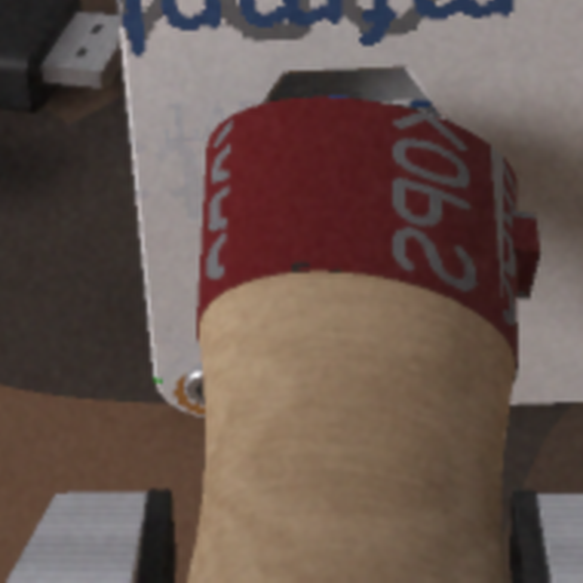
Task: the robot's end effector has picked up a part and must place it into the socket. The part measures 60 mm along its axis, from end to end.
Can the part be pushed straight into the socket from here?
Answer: Not yet. Swing the part's rear end 4.5° to the right, pivoting on its tip. Roll it 10.0° anticlockwise, as seen from its rear end. Shift the part 1.3 mm to the left and 1.3 mm away from the viewer. Then slide it straight in.
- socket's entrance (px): [346, 100]
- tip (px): [362, 123]
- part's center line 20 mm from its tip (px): [358, 273]
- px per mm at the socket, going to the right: 10.6
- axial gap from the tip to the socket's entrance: 5.6 mm
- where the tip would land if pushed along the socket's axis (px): [358, 87]
